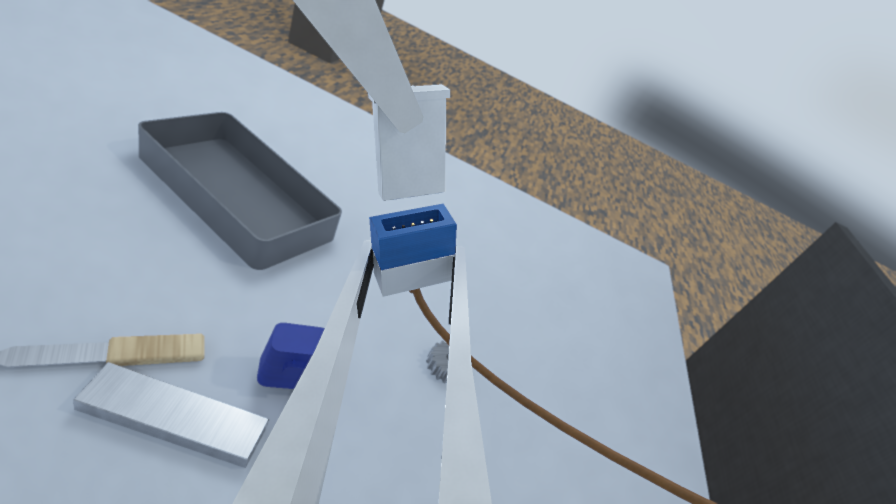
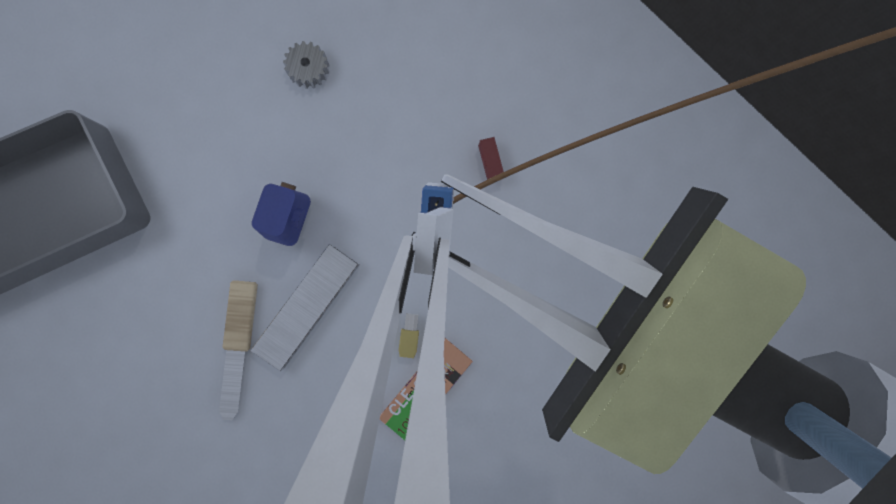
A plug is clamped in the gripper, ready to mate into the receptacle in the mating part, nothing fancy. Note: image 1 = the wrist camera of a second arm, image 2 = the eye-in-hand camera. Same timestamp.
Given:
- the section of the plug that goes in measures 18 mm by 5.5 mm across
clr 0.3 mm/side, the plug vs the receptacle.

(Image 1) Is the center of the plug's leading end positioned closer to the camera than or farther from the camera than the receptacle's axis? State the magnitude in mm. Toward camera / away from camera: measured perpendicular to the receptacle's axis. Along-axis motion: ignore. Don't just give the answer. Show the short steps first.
Leading end at (412, 193), receptacle at (412, 219)
Gap along the axis ≈ 13.2 mm
Pushed straight in, it lands at (412, 230)
Its miss has a component of 10.6 px closer to the camera
Scale that way ≈ 2.02 px/mm
Offset = 10.6 / 2.02 = 5.2 mm
Final answer: 5.2 mm closer

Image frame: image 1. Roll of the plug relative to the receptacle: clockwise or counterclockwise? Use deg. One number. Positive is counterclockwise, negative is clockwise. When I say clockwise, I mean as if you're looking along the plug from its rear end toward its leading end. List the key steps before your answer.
Across its leading end, its midline runs from (380, 197) to (442, 188)
Matched to the receptacle, that would run from (380, 197) to (442, 188)
So it's rolled about 0°
Final answer: 0

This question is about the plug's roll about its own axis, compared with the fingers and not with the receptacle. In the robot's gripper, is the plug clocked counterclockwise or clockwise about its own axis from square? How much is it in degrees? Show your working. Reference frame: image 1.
Across its leading end, its midline runs from (380, 197) to (442, 188)
Square in the fingers, that would run from (380, 197) to (442, 188)
So it's rolled about 0°
Final answer: 0°

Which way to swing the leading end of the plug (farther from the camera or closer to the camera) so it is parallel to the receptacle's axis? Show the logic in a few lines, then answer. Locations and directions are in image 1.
If it were straight, the plug would be seen about 56° from end-on
It's seen about 66° from end-on
Its rear end leans 66 - 56 = 10° farther from the camera, so its leading end points closer to the camera
Final answer: Farther

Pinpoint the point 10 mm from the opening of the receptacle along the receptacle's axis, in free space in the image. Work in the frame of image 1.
(412, 192)

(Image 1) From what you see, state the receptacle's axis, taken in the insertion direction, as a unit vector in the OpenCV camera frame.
[-0.05, 0.76, 0.65]

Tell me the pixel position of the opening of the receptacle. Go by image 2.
(434, 219)

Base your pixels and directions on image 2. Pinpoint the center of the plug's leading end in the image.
(444, 231)

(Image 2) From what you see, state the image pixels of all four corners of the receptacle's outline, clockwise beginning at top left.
(428, 196), (444, 197), (440, 243), (425, 241)

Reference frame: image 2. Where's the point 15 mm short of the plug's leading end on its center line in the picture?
(434, 238)

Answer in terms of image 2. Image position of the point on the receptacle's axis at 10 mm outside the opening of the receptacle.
(432, 224)

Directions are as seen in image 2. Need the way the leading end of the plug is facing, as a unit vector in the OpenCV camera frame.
[0.20, -0.18, 0.96]

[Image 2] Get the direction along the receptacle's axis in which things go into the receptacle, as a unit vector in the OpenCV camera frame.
[0.04, -0.24, 0.97]

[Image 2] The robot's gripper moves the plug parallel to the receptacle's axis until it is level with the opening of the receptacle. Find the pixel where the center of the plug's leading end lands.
(446, 225)
